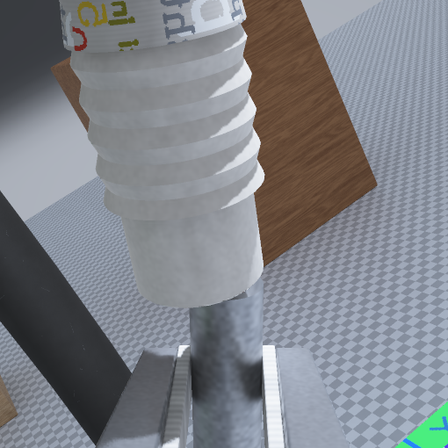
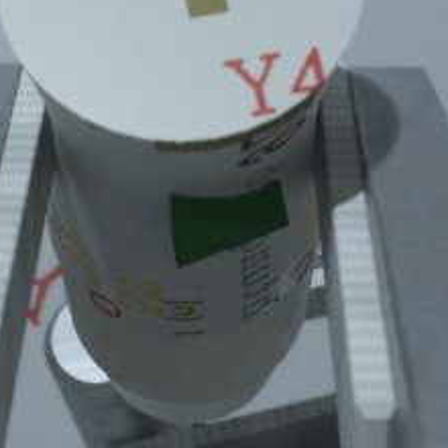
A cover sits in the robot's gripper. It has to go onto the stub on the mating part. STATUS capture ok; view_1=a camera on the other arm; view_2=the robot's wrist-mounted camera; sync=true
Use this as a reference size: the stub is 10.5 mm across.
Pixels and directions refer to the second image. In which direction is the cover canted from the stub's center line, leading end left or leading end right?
Left

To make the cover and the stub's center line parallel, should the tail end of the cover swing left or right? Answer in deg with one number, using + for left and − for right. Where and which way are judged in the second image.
4

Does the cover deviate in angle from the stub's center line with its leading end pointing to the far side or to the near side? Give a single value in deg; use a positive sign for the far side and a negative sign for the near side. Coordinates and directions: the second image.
8

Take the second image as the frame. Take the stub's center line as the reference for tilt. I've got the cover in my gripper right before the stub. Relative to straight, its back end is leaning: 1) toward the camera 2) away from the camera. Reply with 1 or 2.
1

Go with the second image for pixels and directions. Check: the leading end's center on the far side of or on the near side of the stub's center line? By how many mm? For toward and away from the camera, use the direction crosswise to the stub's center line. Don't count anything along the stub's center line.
Near side, 4 mm
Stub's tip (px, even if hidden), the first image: (225, 277)
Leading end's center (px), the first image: (200, 274)
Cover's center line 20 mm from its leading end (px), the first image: (172, 122)
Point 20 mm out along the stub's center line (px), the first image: (224, 136)
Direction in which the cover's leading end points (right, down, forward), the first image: [0.13, 0.88, 0.46]
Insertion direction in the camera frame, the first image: [0.00, 0.92, 0.38]
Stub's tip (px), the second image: (100, 334)
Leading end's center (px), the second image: (189, 328)
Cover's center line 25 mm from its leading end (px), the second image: (186, 224)
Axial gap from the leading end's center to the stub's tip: 4 mm
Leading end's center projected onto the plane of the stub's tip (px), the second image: (194, 347)
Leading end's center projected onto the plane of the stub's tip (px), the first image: (201, 303)
